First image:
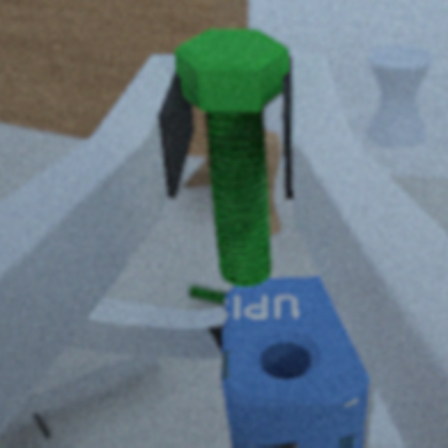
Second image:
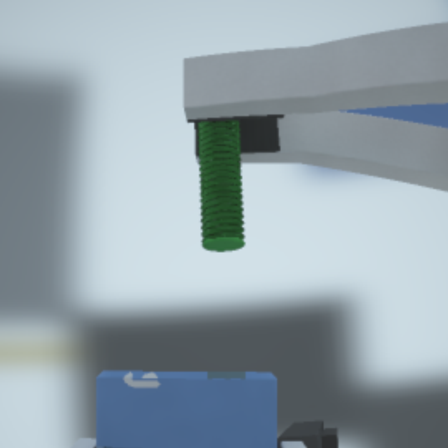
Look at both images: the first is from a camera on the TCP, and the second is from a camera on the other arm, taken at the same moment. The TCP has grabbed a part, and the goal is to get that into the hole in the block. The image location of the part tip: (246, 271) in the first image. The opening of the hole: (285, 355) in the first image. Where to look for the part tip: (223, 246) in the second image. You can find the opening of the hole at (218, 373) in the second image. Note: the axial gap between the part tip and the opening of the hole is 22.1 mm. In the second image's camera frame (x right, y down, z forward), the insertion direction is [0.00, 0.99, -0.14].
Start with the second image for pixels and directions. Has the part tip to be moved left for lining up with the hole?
yes
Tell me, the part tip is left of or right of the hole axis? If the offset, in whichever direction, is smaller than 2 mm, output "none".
none
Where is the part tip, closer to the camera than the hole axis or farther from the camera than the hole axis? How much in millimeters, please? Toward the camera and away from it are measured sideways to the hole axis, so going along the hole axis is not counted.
closer, 5 mm
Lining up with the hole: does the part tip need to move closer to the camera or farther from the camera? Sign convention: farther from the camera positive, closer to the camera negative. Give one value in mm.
5
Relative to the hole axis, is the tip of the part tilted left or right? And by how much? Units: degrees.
right, 3°
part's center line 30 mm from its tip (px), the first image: (233, 94)
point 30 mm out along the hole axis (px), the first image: (280, 227)
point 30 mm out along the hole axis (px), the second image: (219, 214)
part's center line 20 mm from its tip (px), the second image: (219, 146)
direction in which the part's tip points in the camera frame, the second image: [0.04, 0.99, -0.13]
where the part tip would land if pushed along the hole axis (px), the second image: (223, 372)
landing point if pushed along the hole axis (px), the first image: (253, 360)
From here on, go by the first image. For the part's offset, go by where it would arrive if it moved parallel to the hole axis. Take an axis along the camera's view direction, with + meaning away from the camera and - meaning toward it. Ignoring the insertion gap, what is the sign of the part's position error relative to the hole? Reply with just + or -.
-
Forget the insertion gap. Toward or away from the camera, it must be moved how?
Away from the camera
